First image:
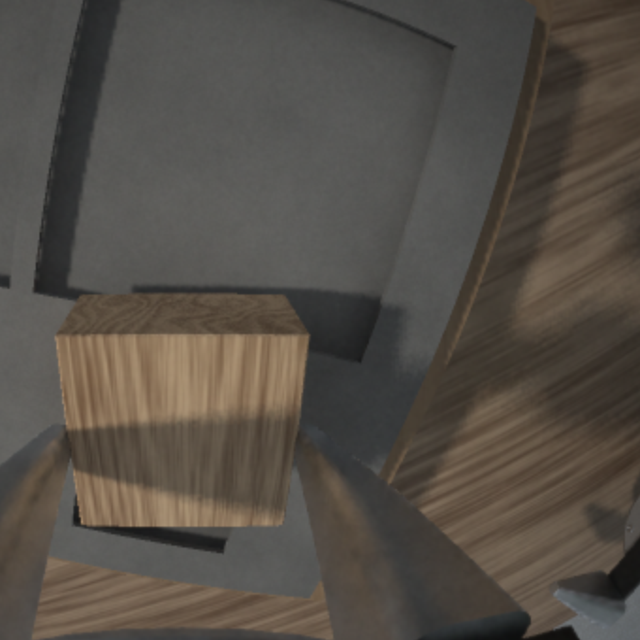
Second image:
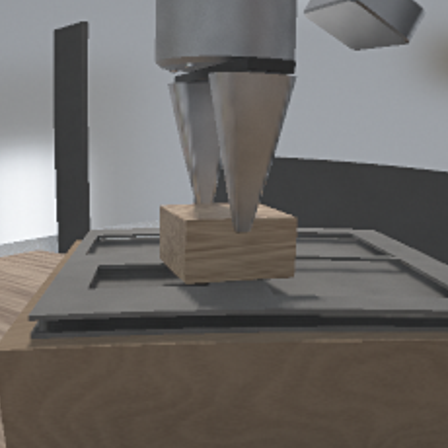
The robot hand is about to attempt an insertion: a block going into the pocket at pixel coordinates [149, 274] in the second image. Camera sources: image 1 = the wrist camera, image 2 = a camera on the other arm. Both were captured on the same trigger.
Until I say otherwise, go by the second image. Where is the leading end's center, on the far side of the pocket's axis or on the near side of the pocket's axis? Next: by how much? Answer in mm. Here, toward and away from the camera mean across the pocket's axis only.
Far side, 3 mm
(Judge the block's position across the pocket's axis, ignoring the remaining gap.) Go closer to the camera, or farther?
Closer.
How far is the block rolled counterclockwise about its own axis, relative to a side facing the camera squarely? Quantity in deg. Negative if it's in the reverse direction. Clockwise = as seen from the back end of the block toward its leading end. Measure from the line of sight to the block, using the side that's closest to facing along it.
+18
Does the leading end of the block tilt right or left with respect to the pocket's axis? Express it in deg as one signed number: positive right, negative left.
0
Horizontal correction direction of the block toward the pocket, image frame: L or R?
L
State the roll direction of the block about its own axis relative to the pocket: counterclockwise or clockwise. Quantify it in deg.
Counterclockwise, 12°
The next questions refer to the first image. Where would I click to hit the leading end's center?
[182, 384]
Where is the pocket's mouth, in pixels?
[162, 482]
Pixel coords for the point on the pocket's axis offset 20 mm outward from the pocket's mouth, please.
[158, 521]
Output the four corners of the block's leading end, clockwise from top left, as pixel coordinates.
[80, 294], [284, 294], [268, 461], [96, 461]
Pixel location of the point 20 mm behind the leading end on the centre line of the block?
[182, 419]
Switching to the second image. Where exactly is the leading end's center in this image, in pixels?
[223, 268]
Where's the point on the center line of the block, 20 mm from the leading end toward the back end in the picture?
[224, 231]
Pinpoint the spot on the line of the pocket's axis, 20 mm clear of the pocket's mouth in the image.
[148, 237]
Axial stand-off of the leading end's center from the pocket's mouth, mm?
2 mm
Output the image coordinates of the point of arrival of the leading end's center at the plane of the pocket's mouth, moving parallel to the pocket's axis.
[223, 272]
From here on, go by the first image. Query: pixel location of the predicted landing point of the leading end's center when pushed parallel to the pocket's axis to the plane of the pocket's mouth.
[182, 381]
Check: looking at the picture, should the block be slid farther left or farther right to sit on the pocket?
Farther left
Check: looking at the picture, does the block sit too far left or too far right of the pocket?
Too far right
